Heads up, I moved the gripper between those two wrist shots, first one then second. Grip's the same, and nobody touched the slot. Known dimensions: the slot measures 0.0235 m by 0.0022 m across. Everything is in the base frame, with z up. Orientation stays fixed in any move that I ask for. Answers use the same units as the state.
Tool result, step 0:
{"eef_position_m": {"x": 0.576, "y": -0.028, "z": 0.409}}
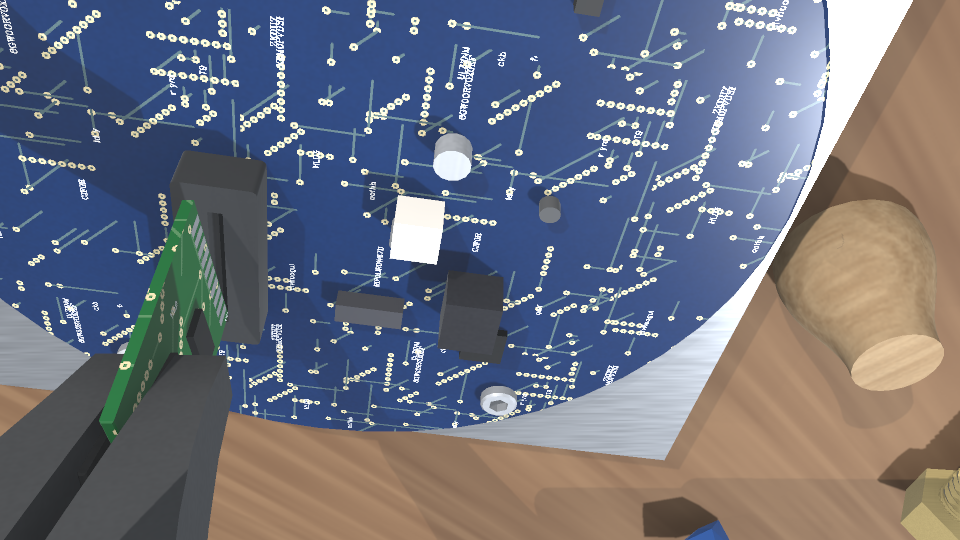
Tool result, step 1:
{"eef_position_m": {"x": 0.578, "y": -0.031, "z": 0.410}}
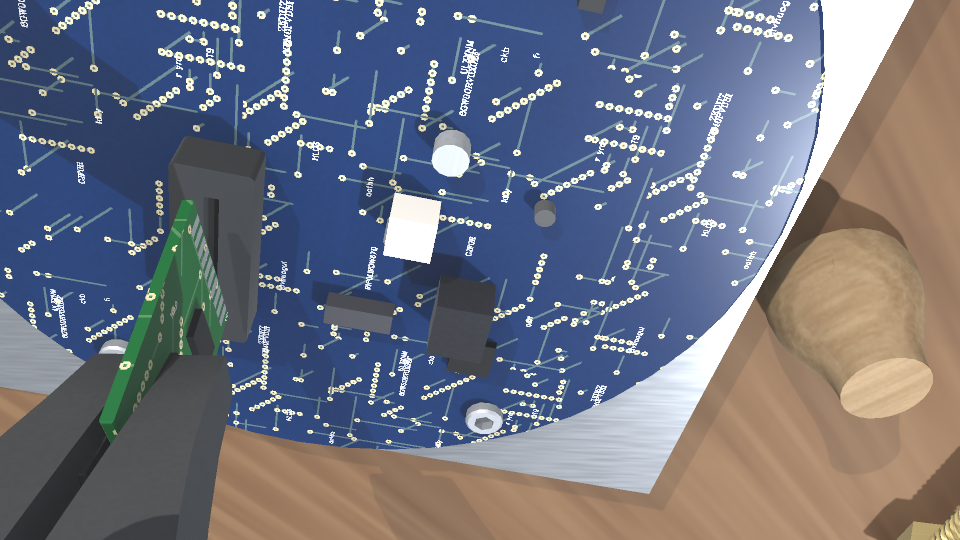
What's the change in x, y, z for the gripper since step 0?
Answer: {"x": 0.002, "y": -0.003, "z": 0.001}
